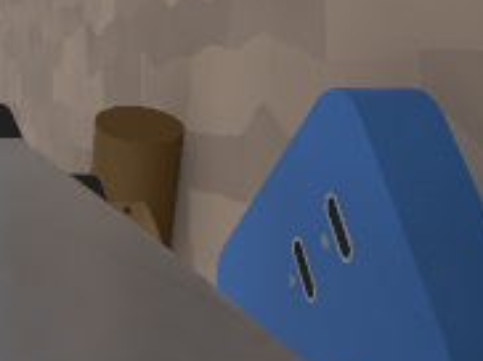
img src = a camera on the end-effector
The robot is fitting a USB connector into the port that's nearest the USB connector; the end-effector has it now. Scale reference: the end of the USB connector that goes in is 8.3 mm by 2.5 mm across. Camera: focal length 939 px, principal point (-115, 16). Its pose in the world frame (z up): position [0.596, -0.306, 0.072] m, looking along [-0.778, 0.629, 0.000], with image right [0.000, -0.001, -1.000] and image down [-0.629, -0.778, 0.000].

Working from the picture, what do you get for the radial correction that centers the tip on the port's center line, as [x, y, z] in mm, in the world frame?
[0.1, 0.1, 0.0]

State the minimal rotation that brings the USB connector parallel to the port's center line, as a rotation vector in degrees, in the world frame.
[0, -8, 0]

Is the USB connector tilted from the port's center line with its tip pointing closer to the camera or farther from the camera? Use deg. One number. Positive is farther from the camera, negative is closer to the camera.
7

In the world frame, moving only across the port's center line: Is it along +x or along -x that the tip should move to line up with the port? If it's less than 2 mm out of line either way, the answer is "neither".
neither

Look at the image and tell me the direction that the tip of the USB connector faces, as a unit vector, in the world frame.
[-0.14, 0.00, -0.99]

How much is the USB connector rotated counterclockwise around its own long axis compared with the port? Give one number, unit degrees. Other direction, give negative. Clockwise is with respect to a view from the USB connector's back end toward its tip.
20

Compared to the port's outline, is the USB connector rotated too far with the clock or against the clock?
against

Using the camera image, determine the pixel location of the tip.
(152, 228)

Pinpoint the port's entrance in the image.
(338, 227)

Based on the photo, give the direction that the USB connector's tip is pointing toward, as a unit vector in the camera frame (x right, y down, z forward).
[0.99, 0.09, 0.11]

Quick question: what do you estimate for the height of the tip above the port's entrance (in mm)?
25.1 mm

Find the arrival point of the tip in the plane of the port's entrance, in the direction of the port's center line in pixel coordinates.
(338, 227)
